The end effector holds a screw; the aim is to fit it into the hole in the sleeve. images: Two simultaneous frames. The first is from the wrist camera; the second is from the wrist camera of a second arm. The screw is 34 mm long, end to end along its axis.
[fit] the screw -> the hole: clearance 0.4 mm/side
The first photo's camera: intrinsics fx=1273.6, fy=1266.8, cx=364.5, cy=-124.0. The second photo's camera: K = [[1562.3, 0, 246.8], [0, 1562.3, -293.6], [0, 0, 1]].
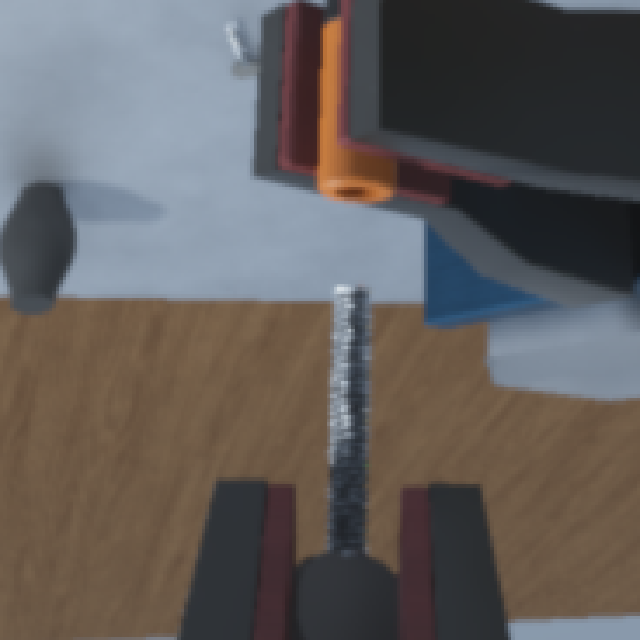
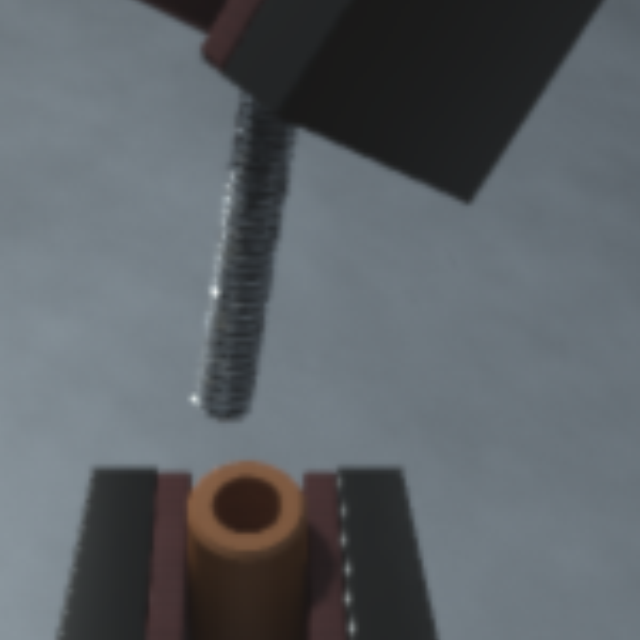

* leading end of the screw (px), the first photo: (353, 291)
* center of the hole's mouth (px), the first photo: (357, 193)
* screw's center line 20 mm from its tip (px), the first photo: (348, 499)
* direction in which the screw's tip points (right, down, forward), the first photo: [0.02, -0.77, 0.63]
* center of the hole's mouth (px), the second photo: (247, 504)
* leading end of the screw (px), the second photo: (222, 403)
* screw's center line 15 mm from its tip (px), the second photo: (254, 202)
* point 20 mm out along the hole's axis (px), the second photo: (247, 267)
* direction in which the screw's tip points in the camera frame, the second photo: [-0.14, 0.96, 0.24]
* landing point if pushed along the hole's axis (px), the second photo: (223, 516)
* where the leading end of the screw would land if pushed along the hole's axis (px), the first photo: (355, 197)
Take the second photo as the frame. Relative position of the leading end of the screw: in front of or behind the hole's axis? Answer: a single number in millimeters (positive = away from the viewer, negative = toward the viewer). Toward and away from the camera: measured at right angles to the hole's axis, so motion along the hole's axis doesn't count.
-1
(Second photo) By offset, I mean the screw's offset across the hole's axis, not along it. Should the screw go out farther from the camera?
Yes
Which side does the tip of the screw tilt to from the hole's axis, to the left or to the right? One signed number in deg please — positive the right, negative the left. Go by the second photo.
-8
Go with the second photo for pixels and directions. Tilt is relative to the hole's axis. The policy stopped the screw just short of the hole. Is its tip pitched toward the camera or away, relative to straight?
Its tip is pitched toward the camera.
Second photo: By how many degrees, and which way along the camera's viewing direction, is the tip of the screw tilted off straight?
6° toward the camera
